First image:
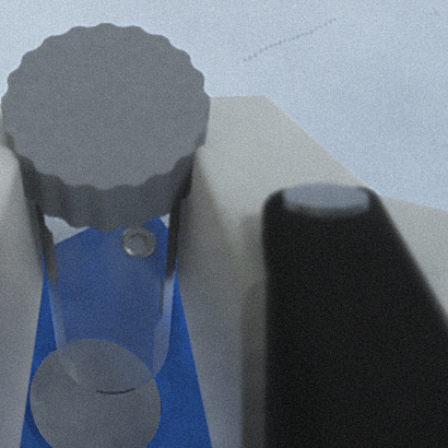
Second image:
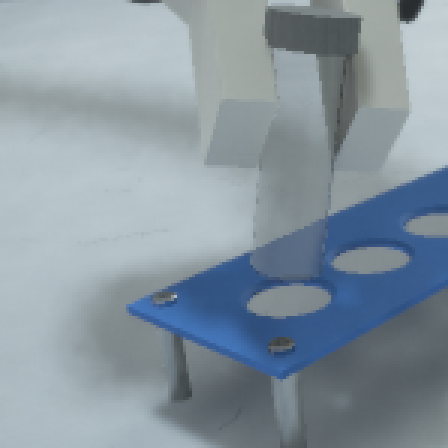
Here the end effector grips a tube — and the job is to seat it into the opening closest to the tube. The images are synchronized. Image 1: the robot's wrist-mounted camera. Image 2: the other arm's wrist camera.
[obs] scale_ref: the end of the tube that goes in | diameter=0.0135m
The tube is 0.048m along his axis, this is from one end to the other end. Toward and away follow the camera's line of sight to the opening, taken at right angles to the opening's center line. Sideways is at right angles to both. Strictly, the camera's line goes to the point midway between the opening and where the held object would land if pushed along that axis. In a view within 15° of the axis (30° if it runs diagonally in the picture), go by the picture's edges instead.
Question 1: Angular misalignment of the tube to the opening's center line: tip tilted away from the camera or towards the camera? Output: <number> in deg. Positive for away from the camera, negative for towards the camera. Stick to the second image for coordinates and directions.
-2
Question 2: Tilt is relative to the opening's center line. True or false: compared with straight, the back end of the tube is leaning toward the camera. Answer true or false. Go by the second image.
false
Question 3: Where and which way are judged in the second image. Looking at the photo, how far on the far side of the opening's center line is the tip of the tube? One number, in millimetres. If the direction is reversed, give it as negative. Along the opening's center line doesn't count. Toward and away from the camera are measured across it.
-4.1
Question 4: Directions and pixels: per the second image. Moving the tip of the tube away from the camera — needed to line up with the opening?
yes
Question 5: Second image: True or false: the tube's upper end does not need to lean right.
true
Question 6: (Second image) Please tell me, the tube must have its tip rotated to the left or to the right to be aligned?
To the right.
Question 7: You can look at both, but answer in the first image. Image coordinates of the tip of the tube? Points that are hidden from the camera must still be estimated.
(112, 343)
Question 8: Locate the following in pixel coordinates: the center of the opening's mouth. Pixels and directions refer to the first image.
(97, 396)
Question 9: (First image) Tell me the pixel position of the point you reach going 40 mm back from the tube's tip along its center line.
(106, 157)
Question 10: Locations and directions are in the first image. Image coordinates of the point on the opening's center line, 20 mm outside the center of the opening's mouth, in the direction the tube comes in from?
(127, 328)
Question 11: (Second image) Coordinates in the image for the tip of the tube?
(285, 270)
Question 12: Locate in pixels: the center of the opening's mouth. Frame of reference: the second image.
(288, 294)
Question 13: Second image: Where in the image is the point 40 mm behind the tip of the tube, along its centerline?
(308, 57)
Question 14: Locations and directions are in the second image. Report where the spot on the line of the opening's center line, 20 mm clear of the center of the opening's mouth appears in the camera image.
(278, 197)
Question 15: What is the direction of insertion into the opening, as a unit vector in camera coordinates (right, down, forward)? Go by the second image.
[0.03, 0.91, 0.42]
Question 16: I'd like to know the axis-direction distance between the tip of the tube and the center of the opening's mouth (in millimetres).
7.0 mm
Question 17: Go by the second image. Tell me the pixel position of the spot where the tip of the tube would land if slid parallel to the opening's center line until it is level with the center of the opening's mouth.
(288, 303)
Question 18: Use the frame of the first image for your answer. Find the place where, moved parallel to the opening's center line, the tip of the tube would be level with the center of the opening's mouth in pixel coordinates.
(102, 365)
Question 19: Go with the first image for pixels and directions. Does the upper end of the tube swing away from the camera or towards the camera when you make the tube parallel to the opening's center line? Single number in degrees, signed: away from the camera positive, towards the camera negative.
5
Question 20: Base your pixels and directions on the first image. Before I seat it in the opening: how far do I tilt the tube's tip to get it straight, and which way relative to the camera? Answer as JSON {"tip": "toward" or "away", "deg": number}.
{"tip": "toward", "deg": 5}
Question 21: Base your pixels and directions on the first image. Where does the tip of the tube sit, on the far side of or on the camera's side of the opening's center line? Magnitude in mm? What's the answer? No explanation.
far side, 4.0 mm
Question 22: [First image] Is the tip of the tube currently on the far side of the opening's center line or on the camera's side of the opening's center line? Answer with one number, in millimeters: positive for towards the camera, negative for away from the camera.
-4.0
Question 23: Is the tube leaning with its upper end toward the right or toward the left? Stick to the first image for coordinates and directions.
Its upper end is leaning toward the left.
